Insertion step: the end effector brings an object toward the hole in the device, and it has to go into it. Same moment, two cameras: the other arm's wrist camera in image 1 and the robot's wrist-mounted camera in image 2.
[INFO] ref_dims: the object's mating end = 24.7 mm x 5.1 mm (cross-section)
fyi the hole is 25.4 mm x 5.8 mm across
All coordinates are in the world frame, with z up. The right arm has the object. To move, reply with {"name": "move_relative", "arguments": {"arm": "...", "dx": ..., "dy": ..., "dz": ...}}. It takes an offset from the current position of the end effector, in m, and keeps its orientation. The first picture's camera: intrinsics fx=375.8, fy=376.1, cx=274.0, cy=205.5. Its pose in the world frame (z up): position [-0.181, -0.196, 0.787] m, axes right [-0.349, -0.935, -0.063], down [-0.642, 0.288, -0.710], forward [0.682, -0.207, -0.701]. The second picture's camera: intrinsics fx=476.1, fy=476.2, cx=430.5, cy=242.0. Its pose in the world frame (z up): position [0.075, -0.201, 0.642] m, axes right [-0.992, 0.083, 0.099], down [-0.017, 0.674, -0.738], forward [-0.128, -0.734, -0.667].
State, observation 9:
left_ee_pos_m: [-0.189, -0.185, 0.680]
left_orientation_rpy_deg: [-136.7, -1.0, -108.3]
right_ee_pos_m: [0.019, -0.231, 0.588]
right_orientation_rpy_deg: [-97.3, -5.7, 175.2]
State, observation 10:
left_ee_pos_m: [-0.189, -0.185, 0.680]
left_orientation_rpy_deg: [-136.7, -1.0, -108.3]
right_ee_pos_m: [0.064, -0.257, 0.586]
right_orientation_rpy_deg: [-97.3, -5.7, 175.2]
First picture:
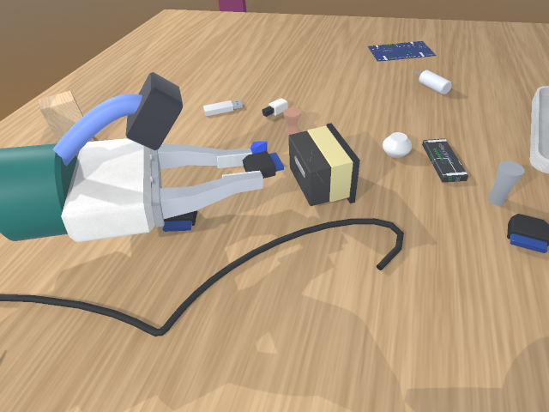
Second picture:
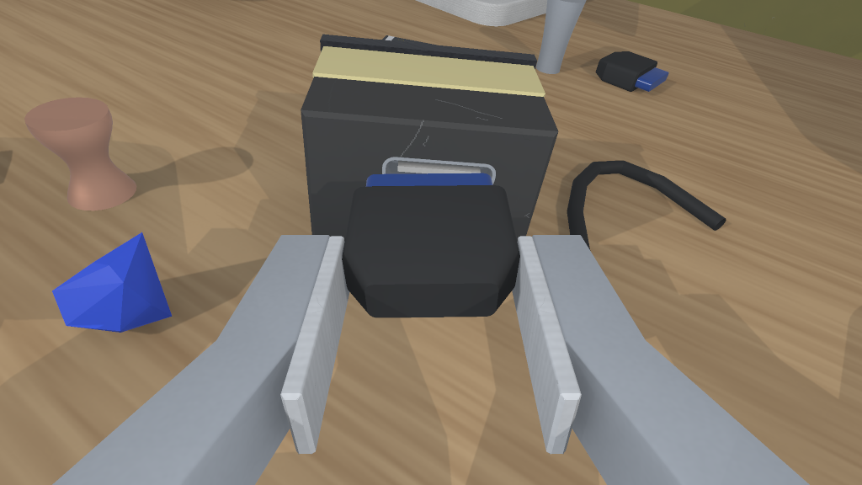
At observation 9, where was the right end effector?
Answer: [0.019, -0.231, 0.588]
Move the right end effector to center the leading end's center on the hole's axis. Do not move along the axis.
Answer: {"name": "move_relative", "arguments": {"arm": "right", "dx": -0.003, "dy": 0.000, "dz": -0.009}}
